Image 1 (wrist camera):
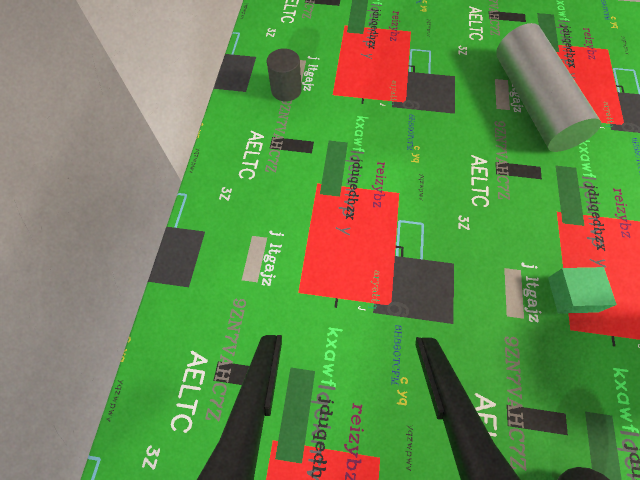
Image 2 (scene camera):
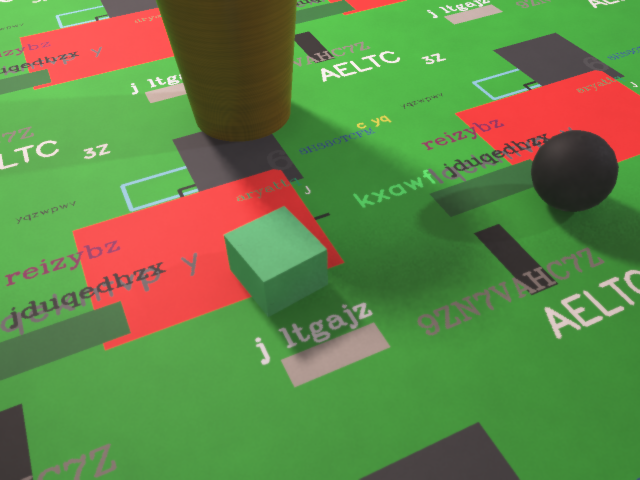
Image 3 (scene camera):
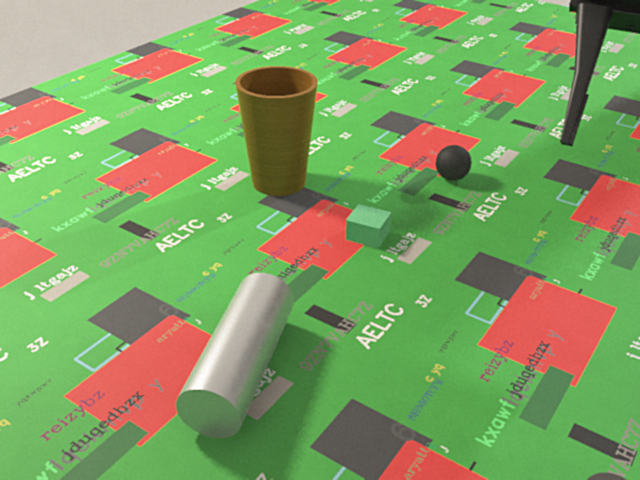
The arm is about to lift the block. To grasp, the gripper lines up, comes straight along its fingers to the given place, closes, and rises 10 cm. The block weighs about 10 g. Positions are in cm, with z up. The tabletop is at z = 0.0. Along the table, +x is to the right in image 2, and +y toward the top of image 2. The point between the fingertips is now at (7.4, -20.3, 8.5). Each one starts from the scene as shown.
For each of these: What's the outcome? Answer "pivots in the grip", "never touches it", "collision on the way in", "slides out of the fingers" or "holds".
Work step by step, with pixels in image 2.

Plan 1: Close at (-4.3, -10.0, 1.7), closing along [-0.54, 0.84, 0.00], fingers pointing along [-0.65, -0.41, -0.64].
Open fingertips: (251, 196) and (337, 296)
Their height above the table: 1.7 cm
Way in: clear.
The fingers overlap it by 0.3 cm from their tips.
Width at the pads: 2.6 cm
Once gripped, the pads press on it head-on.
Weight: about 10 g
Center of mass: (276, 259)
The pads can hold that.
Answer: holds

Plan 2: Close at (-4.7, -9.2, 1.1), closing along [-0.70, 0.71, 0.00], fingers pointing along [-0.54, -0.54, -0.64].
Open fingertips: (229, 203) and (337, 282)
Their height above the table: 1.1 cm
Way in: clear.
The fingers overlap it by 1.1 cm from their tips.
Width at the pads: 2.6 cm
Once gripped, the pads press on it head-on.
Weight: about 10 g
Center of mass: (276, 259)
The pads can hold that.
Answer: holds
